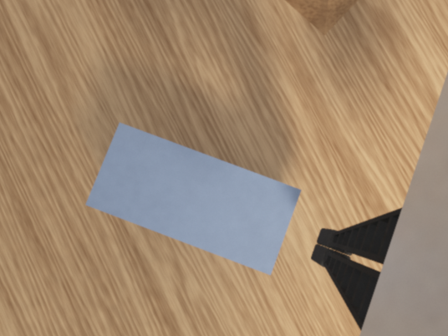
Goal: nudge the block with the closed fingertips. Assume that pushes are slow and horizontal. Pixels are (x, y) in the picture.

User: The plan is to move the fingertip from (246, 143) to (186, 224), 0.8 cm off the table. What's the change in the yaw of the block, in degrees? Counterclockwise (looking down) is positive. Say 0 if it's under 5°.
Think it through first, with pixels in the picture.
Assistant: In the picture, it goes mostly down.
The center of mass is at (201, 200). Projected to the push's height, it's at (205, 201).
The push's line passes through the center of mass.
Pushing down, through the center of mass, slides it with almost no turn.
Answer: 0
